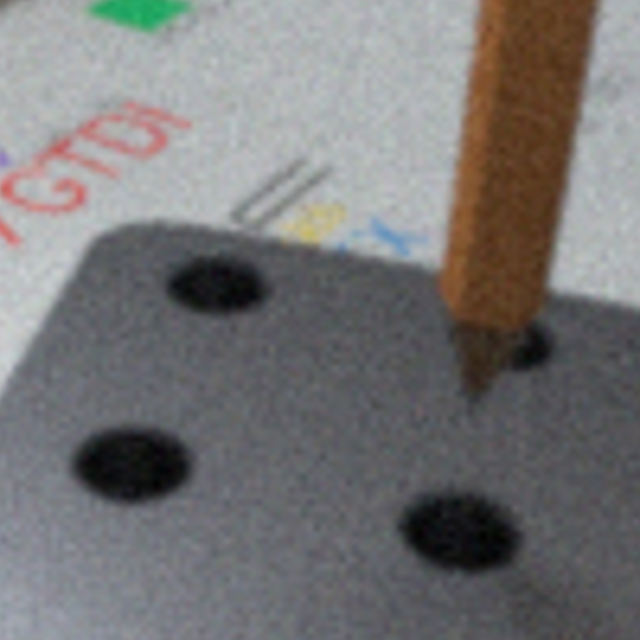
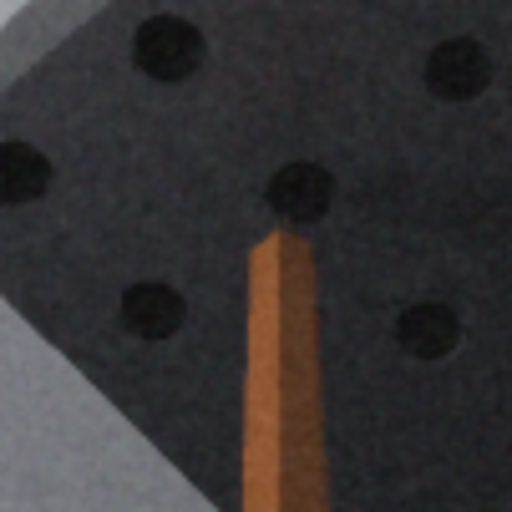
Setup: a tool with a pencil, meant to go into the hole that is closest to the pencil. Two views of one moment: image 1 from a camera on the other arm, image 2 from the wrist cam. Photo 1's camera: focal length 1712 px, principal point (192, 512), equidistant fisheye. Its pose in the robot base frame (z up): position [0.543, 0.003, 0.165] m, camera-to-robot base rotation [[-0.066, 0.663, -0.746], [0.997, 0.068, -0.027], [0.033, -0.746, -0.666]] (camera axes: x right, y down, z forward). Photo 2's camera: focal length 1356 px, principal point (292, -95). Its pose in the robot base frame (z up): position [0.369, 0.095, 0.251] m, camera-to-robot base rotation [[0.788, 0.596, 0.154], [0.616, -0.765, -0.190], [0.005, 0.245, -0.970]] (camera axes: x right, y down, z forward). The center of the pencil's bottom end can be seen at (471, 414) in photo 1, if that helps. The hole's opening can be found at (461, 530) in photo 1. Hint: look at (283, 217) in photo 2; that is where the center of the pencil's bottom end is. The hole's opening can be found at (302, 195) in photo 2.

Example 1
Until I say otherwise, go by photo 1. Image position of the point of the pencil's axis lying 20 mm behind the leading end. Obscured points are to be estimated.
(504, 221)

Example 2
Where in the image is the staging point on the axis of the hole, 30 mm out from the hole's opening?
(511, 248)

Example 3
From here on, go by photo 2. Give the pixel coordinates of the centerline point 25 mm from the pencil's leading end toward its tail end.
(284, 310)

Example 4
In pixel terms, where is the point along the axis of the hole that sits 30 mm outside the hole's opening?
(305, 300)

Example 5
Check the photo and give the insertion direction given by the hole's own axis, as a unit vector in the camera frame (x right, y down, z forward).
[0.00, -0.24, 0.97]

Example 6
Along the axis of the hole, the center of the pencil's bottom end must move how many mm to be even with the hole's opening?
10.5 mm

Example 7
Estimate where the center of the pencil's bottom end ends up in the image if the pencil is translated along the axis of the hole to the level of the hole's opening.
(283, 185)

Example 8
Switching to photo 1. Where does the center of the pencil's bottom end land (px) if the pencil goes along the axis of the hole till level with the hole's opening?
(455, 505)

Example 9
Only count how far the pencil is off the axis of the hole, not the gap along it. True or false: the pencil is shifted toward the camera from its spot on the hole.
False

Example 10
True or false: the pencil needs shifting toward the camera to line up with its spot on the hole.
True

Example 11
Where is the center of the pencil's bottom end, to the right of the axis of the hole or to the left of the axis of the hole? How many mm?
0.9 mm left

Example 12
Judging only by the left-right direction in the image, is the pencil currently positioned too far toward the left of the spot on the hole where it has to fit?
Yes

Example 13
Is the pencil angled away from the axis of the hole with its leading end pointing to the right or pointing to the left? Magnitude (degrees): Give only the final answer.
0 deg
